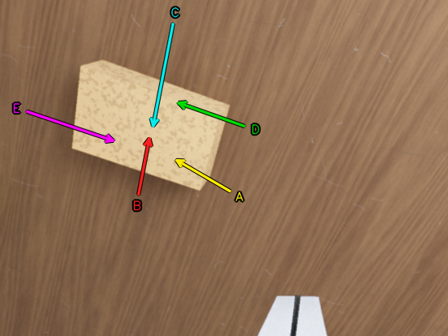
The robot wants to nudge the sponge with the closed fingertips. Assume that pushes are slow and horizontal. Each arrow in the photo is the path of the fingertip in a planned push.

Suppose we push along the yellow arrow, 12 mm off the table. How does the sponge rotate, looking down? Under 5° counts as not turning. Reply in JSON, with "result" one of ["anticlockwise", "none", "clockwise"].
{"result": "clockwise"}
